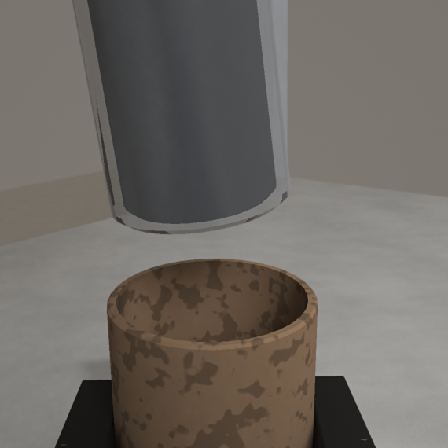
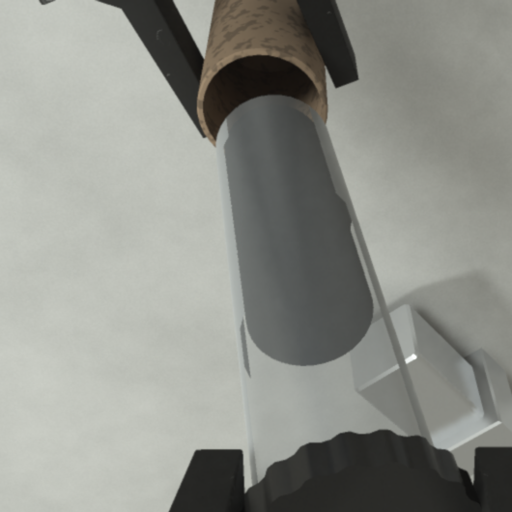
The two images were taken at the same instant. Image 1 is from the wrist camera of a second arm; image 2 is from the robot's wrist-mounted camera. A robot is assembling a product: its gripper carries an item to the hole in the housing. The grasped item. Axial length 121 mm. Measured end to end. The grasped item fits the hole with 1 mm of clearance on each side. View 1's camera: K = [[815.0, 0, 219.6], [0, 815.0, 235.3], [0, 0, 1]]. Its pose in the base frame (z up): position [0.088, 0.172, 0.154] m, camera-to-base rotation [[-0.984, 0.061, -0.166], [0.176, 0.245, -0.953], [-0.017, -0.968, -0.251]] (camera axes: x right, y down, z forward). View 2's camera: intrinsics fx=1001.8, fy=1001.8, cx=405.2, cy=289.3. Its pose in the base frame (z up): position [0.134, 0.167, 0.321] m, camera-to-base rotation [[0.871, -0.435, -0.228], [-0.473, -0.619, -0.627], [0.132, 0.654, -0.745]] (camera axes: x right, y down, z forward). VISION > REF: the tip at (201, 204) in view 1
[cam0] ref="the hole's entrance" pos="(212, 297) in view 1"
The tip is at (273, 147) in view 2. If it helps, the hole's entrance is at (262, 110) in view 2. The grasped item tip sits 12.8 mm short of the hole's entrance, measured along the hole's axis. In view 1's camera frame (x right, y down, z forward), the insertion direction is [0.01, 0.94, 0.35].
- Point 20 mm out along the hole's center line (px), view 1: (210, 162)
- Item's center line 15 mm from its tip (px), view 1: (186, 100)
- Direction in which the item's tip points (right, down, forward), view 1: [0.13, 0.93, 0.35]
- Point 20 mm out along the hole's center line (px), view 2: (260, 151)
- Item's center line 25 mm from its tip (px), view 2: (284, 199)
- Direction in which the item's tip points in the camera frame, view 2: [-0.20, -0.54, 0.82]
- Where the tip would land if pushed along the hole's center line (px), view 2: (274, 121)
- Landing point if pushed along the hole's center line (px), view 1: (203, 287)
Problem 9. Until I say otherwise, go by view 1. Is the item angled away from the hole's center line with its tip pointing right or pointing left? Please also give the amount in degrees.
Right, 6.7 deg
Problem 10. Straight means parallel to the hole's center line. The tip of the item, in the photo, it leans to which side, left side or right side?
right
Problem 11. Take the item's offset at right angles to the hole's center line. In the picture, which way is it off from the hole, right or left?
left
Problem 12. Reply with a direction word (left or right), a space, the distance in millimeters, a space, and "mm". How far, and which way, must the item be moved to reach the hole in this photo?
right 1.3 mm
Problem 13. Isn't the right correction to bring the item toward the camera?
Yes
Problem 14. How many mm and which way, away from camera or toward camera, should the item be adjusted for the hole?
3.5 mm toward the camera.
